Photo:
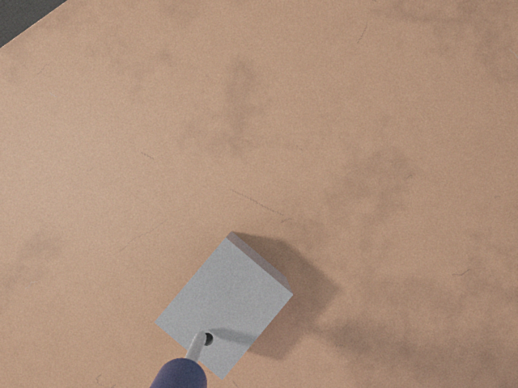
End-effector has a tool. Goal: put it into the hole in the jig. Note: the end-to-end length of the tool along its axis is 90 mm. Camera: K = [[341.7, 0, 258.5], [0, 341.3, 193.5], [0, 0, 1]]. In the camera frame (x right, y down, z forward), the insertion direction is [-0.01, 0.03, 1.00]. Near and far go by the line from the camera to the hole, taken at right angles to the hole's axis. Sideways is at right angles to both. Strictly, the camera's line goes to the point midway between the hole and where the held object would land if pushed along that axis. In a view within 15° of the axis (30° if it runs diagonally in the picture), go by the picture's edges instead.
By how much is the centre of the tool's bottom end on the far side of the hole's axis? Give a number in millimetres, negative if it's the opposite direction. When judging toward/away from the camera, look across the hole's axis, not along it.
-3.1

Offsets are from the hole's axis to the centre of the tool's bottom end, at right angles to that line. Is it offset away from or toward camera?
Toward

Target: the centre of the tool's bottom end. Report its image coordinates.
(203, 331)

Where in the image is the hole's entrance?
(206, 339)

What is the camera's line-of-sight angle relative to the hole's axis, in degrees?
23

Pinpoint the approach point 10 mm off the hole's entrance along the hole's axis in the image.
(202, 351)

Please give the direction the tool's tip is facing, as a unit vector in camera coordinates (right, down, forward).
[-0.01, 0.03, 1.00]

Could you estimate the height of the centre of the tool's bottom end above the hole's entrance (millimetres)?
2.2

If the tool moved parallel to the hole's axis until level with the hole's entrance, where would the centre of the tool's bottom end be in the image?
(204, 328)
